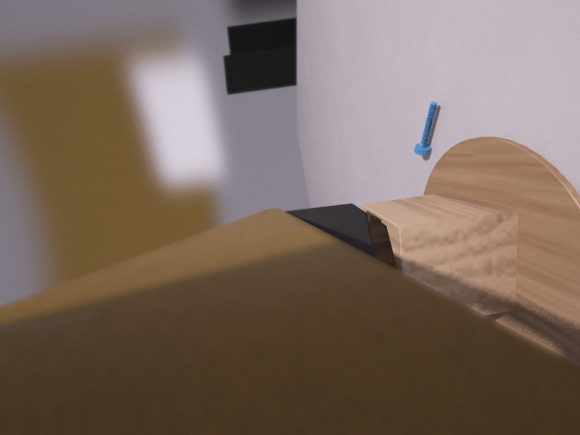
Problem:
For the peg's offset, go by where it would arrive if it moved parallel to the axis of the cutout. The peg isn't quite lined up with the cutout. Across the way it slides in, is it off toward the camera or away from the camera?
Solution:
toward
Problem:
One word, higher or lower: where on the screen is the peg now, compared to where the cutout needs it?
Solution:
higher
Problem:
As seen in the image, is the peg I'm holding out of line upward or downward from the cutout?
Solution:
upward
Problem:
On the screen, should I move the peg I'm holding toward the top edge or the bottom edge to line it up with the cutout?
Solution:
bottom
